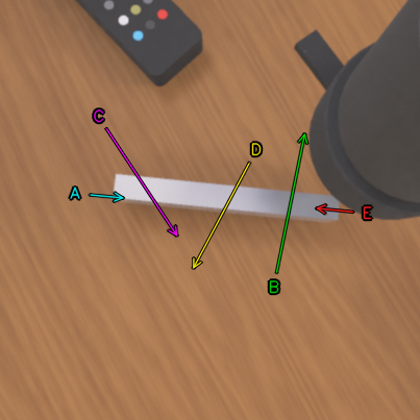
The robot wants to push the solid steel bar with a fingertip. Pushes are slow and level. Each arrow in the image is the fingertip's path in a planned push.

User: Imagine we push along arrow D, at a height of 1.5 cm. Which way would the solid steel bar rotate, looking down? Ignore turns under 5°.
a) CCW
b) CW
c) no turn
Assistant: b
